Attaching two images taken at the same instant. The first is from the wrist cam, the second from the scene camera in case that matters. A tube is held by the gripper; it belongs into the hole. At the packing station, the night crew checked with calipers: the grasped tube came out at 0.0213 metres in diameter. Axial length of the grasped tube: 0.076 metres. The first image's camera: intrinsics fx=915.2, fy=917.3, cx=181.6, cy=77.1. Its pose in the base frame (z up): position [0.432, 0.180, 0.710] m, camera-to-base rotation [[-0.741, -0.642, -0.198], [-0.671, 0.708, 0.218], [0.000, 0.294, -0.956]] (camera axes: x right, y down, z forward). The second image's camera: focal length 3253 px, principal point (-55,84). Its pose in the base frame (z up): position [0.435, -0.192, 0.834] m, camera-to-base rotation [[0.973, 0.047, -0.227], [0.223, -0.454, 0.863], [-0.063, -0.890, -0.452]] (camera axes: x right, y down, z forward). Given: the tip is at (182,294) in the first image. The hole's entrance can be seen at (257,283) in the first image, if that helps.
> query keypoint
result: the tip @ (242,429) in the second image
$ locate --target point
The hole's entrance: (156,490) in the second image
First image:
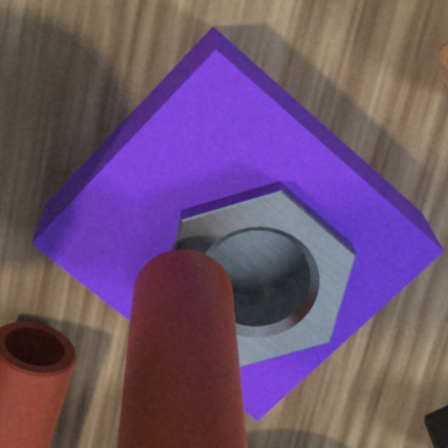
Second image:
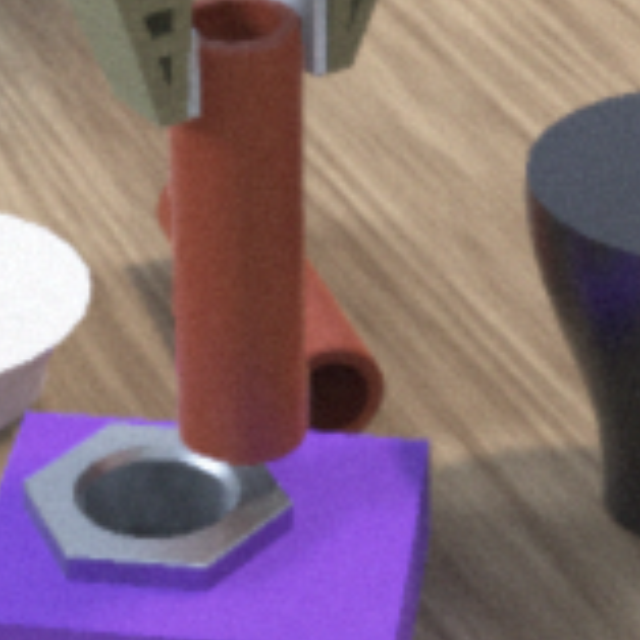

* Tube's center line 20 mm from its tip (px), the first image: (182,348)
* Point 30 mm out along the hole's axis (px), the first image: (269,364)
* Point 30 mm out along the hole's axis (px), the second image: (150,335)
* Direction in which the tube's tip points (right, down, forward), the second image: [0.06, 0.89, 0.45]
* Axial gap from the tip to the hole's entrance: 6 mm
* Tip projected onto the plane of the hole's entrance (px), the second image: (243,462)
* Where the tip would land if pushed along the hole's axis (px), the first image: (182,278)
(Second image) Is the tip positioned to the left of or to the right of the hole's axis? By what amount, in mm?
15 mm right
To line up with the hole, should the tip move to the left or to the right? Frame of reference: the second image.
Left
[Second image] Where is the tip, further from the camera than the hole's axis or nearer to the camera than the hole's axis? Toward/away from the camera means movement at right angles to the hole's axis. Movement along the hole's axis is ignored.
Further
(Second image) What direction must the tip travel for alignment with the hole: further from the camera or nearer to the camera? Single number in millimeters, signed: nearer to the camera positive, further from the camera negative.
8
